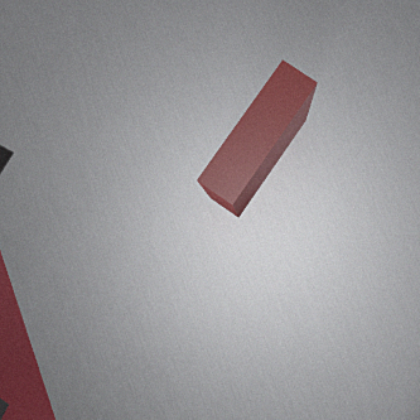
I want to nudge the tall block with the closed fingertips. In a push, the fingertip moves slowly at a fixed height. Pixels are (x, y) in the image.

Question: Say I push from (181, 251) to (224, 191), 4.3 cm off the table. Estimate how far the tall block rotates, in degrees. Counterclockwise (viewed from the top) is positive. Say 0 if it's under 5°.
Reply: 0
